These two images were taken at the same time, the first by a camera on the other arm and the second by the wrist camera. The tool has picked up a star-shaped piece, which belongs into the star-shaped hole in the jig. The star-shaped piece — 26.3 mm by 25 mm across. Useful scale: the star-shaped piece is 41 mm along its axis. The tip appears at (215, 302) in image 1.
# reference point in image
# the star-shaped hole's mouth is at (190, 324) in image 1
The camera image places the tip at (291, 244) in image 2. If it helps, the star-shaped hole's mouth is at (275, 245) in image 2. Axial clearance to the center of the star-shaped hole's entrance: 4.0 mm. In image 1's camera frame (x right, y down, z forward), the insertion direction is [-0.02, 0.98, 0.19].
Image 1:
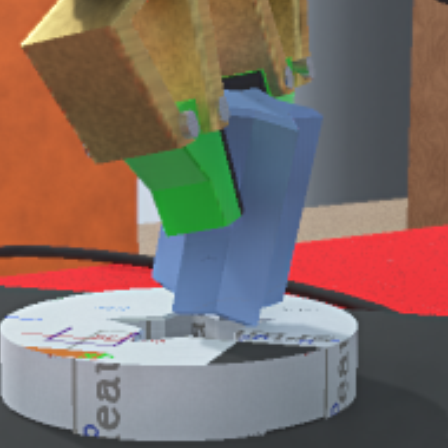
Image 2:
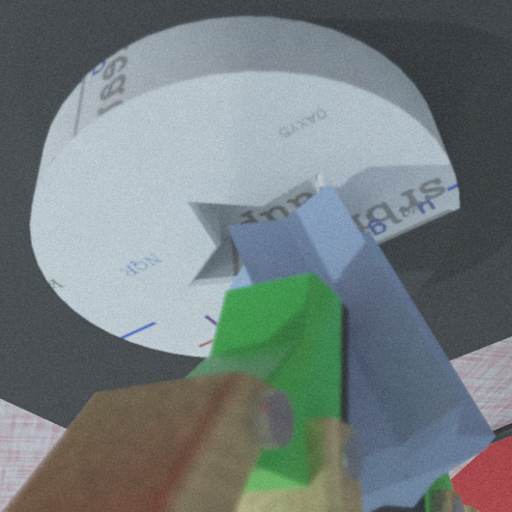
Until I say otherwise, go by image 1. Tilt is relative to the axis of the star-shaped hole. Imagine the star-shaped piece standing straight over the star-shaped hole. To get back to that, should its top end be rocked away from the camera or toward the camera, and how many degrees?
Away from the camera, 10 degrees.
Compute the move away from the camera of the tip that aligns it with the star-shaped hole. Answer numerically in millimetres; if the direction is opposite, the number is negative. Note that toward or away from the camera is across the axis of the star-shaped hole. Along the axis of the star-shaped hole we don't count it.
-1.4
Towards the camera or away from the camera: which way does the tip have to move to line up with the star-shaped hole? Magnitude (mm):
Towards, 1.4 mm
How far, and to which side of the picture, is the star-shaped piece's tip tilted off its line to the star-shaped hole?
10° to the left
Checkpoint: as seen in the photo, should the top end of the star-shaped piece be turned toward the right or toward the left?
left
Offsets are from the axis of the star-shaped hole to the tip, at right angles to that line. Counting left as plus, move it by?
4.9 mm
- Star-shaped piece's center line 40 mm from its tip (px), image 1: (255, 105)
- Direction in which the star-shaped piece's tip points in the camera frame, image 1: [-0.22, 0.92, 0.33]
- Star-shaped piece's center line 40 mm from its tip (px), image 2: (405, 472)
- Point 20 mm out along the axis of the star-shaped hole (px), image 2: (288, 347)
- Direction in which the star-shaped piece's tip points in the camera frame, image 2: [-0.40, -0.67, 0.62]
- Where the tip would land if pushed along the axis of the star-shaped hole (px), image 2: (288, 225)
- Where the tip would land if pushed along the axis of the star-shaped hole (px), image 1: (215, 322)
